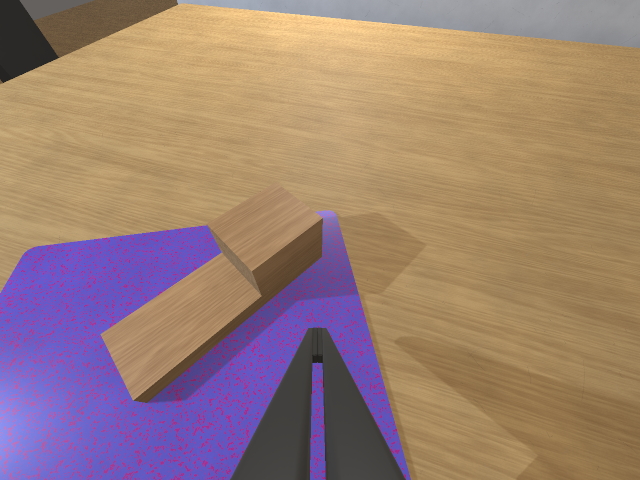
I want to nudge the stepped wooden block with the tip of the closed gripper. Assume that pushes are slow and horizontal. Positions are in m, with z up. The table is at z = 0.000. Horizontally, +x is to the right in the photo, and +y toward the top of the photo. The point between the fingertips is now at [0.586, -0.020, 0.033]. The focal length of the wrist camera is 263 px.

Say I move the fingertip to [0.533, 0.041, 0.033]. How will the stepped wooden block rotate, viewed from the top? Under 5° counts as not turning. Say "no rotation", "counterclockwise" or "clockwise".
counterclockwise

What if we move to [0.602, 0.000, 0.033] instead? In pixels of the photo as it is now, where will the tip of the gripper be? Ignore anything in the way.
[344, 298]
